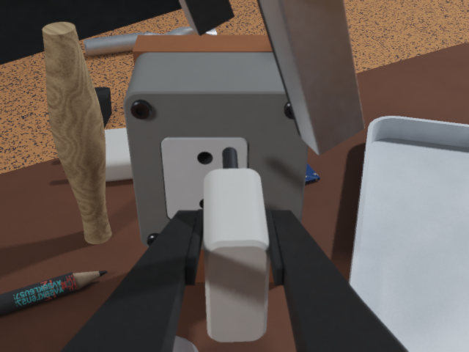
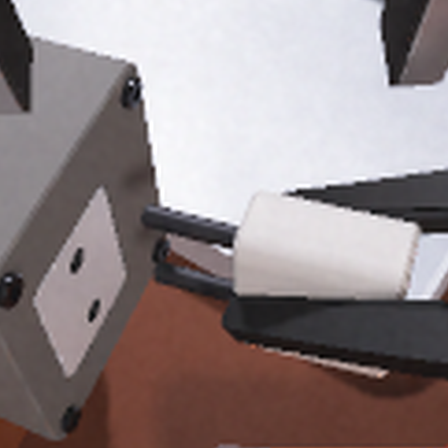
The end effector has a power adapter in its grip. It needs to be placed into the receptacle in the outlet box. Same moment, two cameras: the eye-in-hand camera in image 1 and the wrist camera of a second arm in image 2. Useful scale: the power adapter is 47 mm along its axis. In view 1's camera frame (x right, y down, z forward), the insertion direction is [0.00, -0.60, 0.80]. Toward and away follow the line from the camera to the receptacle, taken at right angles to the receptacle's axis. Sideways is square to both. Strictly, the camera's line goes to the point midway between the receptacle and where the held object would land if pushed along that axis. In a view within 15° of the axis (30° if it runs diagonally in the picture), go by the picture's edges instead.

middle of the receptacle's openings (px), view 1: (205,181)
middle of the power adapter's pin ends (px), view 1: (229,178)
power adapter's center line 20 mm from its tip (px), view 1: (232,221)
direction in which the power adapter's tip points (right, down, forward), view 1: [-0.04, -0.60, 0.80]
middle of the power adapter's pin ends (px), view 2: (150,243)
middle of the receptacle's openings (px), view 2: (86,286)
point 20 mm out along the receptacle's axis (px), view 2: (181,319)
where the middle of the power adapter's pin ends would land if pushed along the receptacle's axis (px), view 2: (96,225)
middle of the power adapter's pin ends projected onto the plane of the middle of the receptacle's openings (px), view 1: (229,156)

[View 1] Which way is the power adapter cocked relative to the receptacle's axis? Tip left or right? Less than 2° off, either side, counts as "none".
left

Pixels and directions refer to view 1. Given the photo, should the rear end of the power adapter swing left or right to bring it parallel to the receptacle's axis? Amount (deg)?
3° left

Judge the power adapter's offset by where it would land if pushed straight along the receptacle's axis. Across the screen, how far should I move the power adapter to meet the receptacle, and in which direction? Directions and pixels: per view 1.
7.4 mm to the left

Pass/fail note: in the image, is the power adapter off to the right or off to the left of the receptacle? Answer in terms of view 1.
Off to the right

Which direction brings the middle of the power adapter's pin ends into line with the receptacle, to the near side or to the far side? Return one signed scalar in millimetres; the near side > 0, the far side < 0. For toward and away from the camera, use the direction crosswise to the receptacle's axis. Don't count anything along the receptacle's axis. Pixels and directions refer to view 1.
-10.5

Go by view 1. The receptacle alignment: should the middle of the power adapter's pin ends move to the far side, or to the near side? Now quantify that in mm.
10.5 mm to the far side
